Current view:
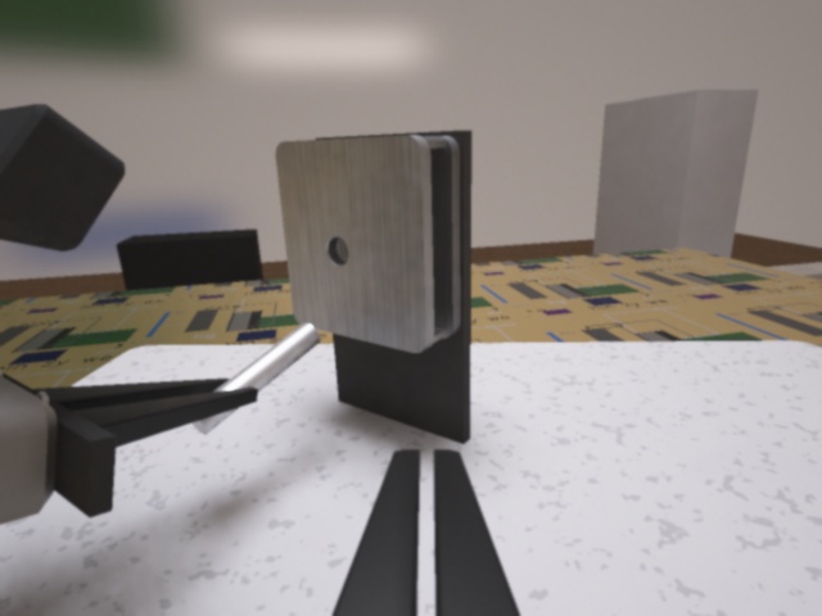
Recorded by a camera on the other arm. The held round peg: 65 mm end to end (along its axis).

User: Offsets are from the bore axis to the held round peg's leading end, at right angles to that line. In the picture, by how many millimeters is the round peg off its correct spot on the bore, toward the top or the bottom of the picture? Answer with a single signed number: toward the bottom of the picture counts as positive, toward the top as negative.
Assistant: +33.5 mm
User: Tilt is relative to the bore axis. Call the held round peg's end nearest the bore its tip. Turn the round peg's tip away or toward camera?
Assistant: away
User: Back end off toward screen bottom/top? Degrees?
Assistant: Toward screen bottom, 15.4°
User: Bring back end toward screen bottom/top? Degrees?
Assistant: Toward screen top, 15.4°
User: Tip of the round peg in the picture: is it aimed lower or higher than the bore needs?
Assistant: higher
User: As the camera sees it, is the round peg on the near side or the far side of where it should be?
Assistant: the far side
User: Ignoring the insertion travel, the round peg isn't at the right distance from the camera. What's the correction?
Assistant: Bring it closer to the camera.
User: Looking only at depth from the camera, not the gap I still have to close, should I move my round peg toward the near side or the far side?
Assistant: Toward the near side.
